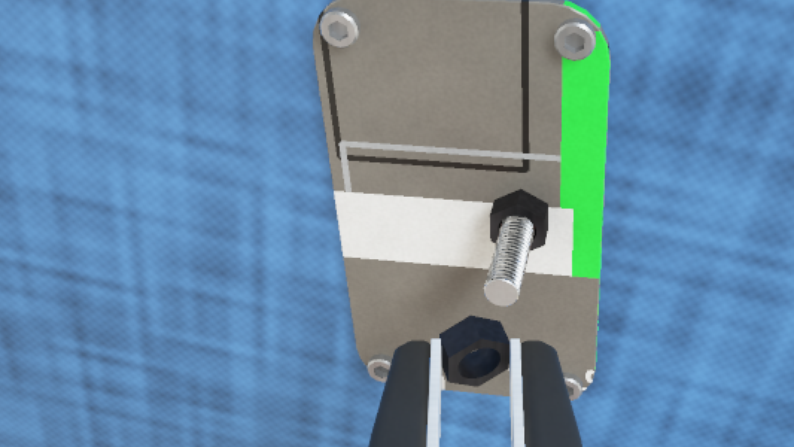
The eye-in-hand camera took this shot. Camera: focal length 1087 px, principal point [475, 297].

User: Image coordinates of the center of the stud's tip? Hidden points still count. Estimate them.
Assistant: [501, 293]

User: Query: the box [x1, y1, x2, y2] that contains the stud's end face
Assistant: [483, 279, 518, 306]

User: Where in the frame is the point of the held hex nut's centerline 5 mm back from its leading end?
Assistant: [479, 362]

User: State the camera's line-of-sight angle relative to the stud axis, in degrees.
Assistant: 41 degrees

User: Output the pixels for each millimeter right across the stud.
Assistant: 6.2

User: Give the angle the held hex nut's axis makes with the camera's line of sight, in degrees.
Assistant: 51 degrees

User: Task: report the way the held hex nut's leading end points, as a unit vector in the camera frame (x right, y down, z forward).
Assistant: [-0.31, -0.70, 0.65]

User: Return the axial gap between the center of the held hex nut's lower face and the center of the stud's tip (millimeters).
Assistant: 14 mm

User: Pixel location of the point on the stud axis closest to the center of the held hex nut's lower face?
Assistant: [486, 351]

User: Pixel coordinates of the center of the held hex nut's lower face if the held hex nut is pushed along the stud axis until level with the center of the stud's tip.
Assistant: [485, 280]

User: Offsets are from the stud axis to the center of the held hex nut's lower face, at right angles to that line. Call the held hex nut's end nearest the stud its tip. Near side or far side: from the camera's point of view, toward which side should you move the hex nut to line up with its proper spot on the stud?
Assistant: Far side

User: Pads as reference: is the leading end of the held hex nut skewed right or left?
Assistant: left

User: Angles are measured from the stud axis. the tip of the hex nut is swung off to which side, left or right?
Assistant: left
